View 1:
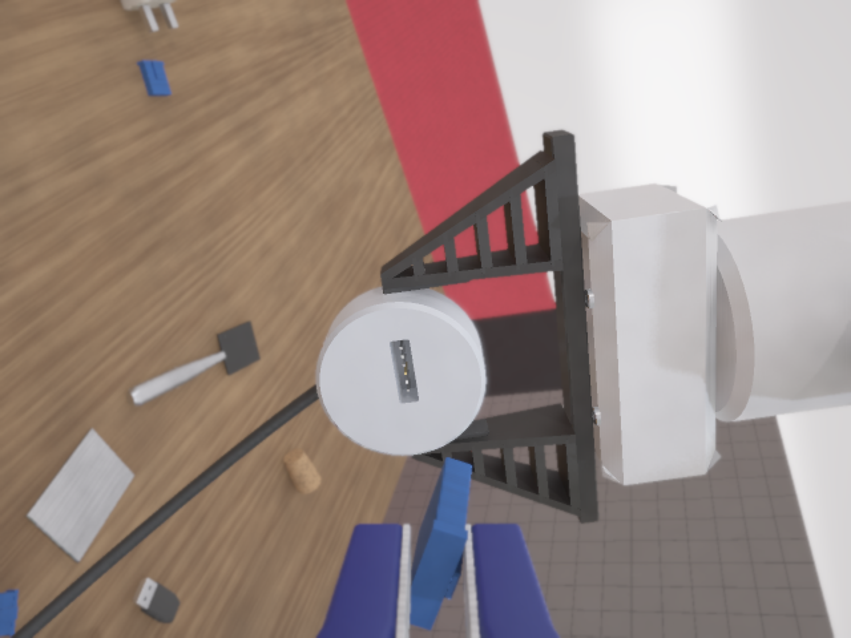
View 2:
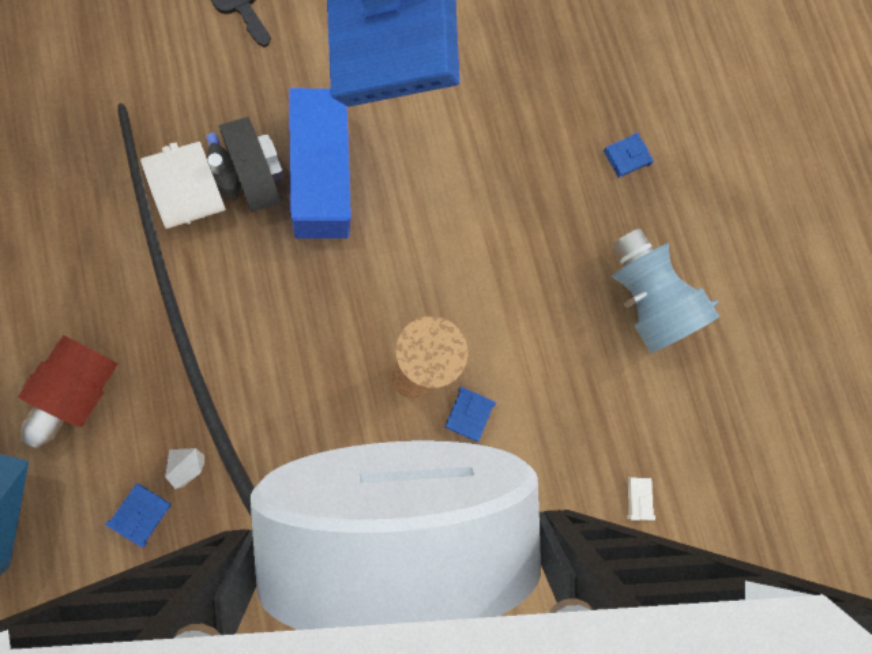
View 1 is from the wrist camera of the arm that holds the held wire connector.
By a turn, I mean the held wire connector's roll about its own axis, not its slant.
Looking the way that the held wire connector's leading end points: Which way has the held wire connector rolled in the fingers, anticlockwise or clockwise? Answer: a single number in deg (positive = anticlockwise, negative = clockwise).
-17
